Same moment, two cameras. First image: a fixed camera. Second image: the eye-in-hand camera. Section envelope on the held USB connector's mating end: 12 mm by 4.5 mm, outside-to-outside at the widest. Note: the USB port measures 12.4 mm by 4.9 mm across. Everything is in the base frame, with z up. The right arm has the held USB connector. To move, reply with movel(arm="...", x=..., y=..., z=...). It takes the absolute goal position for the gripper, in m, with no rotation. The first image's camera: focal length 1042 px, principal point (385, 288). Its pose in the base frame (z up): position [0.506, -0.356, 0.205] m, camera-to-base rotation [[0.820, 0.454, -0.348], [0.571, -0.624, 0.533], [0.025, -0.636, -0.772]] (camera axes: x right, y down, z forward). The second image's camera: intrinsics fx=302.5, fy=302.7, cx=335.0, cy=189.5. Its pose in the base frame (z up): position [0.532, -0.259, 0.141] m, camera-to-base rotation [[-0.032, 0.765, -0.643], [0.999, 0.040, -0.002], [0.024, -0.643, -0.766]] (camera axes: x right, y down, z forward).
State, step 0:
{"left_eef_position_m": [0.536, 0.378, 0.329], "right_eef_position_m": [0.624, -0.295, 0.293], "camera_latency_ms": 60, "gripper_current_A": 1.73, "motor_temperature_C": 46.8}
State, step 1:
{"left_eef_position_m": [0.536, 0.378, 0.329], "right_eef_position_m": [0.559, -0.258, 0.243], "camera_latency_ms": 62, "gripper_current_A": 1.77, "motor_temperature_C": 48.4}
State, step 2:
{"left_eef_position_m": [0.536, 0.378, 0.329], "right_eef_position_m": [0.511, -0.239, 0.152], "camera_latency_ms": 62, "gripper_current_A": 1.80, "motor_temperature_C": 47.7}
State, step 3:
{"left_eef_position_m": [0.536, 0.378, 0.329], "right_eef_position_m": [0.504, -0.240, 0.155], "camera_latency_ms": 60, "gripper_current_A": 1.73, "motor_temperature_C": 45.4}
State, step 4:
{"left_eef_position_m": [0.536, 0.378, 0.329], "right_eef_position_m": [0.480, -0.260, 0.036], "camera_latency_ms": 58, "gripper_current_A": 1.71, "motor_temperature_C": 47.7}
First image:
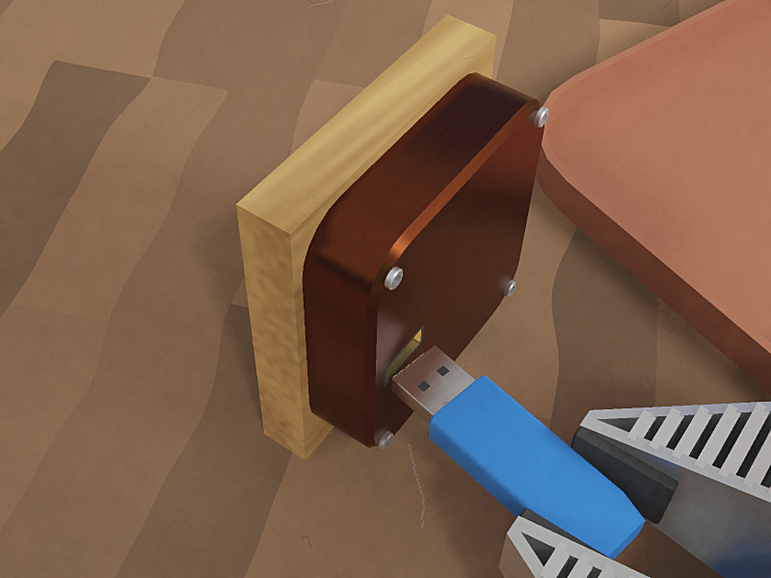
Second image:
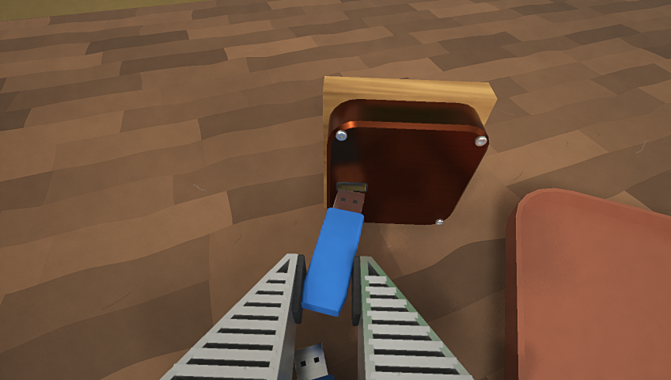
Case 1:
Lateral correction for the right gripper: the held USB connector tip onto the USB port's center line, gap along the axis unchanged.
movel(arm="right", x=0.480, y=-0.260, z=0.038)

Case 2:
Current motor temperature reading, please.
47.7 C

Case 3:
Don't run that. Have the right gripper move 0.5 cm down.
movel(arm="right", x=0.480, y=-0.260, z=0.031)
